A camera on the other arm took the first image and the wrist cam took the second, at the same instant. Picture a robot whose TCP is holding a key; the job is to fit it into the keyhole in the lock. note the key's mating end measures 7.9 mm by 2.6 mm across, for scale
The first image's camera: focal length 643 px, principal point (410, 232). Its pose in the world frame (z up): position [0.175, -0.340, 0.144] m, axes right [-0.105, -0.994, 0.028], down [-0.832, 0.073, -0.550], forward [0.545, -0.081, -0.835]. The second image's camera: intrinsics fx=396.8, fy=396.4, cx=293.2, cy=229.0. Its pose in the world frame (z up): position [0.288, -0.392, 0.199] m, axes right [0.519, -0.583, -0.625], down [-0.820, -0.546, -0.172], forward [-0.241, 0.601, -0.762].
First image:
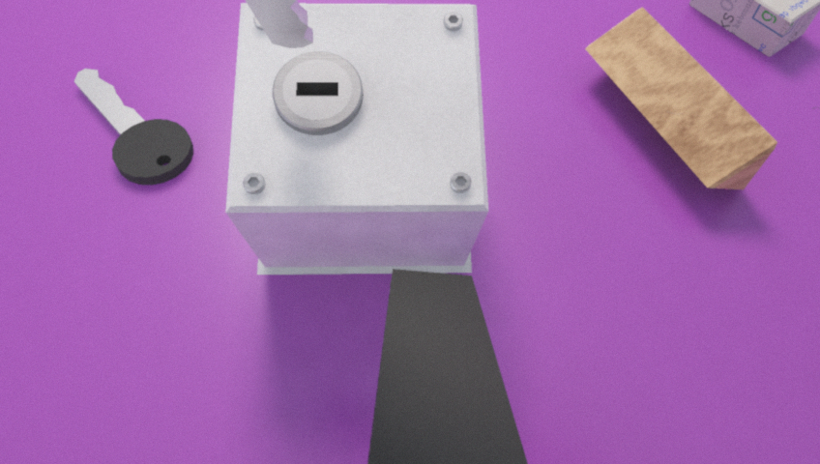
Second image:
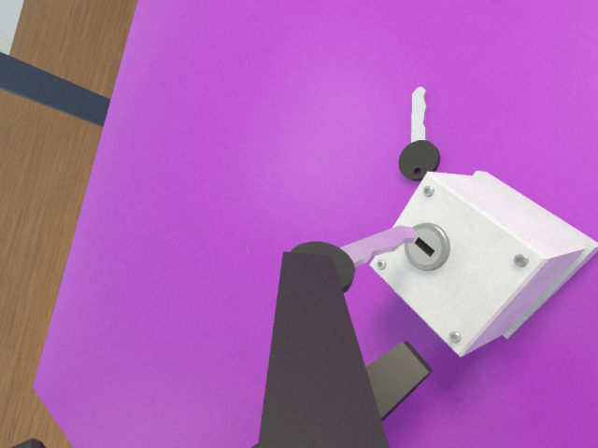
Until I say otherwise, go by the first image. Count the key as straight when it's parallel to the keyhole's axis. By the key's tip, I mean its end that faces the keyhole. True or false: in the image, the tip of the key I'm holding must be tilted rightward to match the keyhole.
False

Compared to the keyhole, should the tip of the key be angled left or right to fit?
Left.

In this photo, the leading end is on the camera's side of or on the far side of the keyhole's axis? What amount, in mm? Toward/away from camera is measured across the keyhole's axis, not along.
far side, 5.8 mm

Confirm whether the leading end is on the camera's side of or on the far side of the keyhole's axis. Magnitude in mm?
far side, 5.8 mm

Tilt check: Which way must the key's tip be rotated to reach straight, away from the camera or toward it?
The tip must be rotated 17° toward the camera.

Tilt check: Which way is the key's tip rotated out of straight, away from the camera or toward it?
The tip is rotated 17° away from the camera.

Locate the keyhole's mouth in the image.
(317, 89)

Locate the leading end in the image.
(295, 41)

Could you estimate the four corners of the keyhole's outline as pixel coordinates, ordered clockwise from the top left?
(296, 82), (338, 82), (338, 96), (295, 96)

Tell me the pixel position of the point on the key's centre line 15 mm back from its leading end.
(282, 14)

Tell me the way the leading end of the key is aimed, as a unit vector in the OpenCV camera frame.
[-0.03, 0.01, 1.00]

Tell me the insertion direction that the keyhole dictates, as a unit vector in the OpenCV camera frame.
[-0.03, 0.30, 0.95]

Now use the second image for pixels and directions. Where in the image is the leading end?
(412, 231)

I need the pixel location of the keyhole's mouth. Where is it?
(424, 246)

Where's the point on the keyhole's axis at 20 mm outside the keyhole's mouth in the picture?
(393, 250)

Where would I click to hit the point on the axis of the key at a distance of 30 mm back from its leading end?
(349, 257)

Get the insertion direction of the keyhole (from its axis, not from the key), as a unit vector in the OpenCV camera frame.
[0.75, -0.04, 0.66]

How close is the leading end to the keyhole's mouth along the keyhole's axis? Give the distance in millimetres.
9.0 mm

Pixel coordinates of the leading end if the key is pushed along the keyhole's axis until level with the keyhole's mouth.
(425, 230)

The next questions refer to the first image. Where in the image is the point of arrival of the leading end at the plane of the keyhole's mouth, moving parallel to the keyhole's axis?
(301, 66)
